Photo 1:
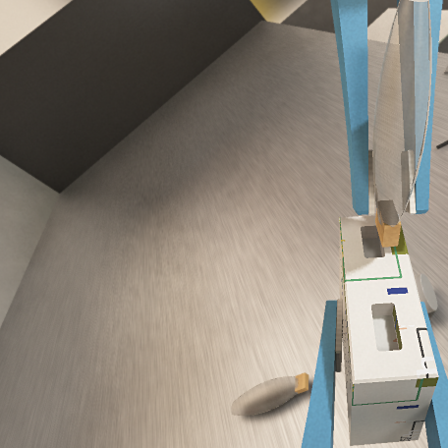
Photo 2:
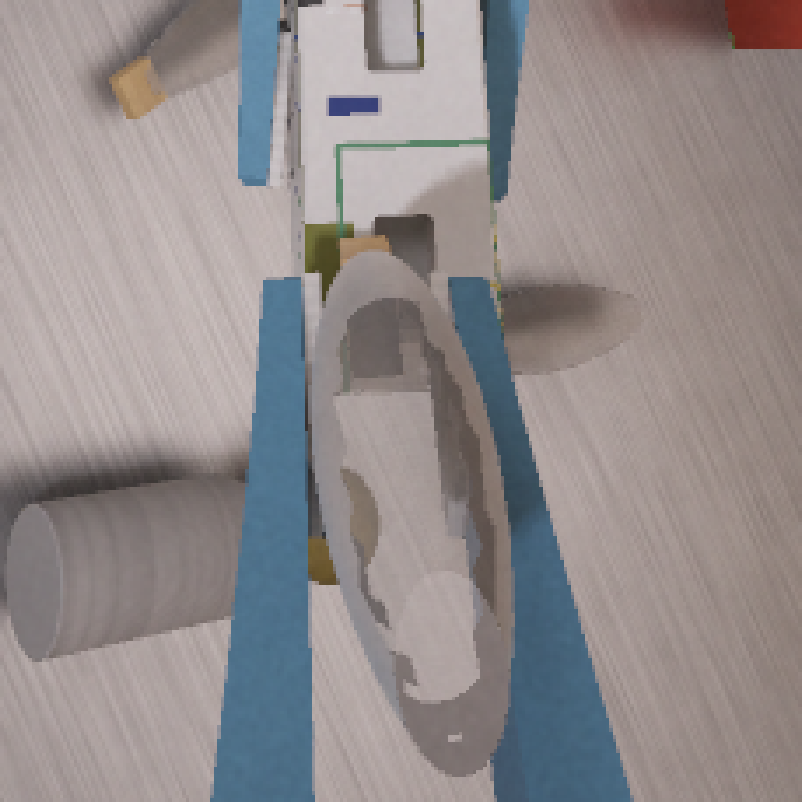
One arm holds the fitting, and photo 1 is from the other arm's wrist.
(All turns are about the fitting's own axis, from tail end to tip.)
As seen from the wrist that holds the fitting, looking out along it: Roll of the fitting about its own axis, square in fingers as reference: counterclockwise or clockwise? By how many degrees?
counterclockwise, 4°
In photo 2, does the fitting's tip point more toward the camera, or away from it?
away
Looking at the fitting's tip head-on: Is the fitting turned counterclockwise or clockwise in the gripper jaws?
clockwise
